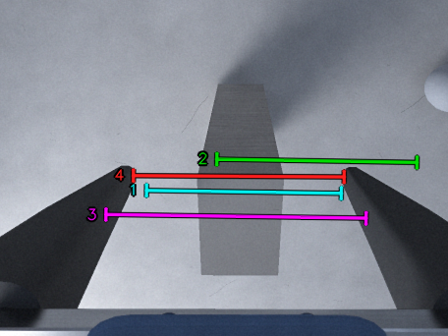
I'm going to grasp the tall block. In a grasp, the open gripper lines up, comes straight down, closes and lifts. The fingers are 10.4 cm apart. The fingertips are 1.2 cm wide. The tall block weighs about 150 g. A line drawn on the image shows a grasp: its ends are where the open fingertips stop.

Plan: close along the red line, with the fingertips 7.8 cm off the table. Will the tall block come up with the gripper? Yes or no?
Yes
